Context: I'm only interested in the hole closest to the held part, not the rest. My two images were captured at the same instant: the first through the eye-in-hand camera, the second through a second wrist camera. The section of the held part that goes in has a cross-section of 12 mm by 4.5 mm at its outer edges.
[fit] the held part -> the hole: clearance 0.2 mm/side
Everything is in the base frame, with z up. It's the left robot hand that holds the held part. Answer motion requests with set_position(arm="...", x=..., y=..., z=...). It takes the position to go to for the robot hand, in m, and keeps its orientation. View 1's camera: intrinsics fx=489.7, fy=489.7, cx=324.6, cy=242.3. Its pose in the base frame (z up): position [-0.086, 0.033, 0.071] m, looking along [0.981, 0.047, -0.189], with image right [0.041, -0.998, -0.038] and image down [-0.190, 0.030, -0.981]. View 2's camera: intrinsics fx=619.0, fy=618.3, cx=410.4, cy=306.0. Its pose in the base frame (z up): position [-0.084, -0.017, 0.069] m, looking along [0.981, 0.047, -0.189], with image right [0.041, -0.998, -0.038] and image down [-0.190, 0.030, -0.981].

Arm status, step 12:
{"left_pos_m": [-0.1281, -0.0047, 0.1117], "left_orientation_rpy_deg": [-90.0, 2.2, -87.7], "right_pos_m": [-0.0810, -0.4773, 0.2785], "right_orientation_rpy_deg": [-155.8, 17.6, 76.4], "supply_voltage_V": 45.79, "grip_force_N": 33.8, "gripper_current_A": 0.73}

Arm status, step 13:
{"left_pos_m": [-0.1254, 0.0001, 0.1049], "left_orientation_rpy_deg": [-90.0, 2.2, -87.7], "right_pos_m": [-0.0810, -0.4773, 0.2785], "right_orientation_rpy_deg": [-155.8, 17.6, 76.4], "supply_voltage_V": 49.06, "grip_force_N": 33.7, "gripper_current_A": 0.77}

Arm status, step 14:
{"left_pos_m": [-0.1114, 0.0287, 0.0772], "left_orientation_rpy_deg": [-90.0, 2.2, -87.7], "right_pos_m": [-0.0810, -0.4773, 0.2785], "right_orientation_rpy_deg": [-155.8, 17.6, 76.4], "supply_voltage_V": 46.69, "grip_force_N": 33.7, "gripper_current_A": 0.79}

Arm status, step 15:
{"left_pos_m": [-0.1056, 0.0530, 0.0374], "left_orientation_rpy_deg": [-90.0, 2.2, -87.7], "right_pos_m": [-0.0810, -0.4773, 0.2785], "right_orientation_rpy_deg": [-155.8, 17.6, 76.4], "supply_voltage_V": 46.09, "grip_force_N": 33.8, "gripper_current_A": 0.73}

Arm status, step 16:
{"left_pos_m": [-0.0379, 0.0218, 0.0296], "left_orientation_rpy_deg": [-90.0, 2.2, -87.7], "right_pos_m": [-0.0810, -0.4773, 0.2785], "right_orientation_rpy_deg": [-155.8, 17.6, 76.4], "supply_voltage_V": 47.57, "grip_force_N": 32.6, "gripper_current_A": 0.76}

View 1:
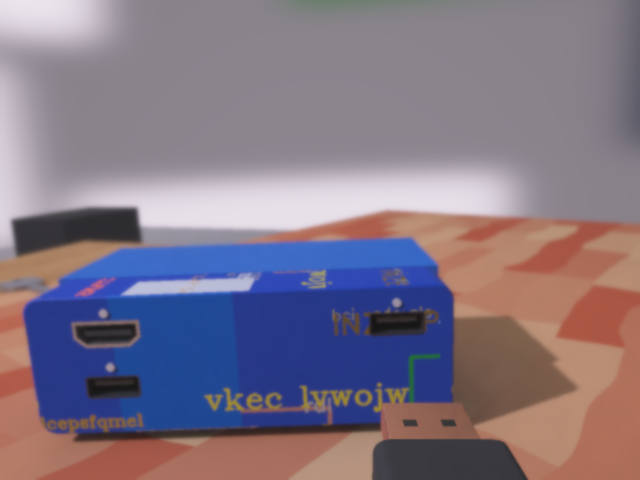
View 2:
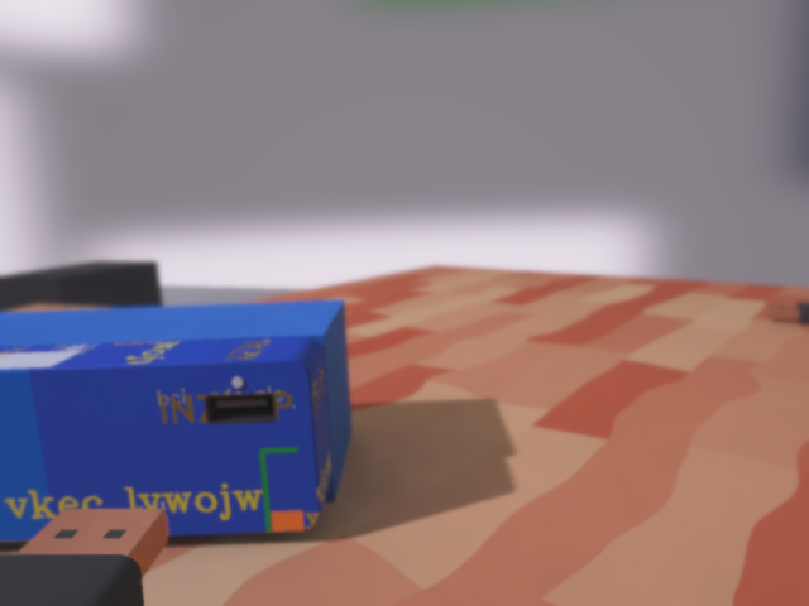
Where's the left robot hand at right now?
[-0.0379, 0.0218, 0.0296]
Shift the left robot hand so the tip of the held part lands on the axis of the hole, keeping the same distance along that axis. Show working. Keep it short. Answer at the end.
Now at [-0.0379, 0.0218, 0.0296]
Move by [0.0001, -0.0027, -0.0017]
x: -0.0379 + 0.0001 = -0.0378
y: 0.0218 - 0.0027 = 0.0191
z: 0.0296 - 0.0017 = 0.0279
=> set_position(arm="left", x=-0.0378, y=0.0191, z=0.0279)
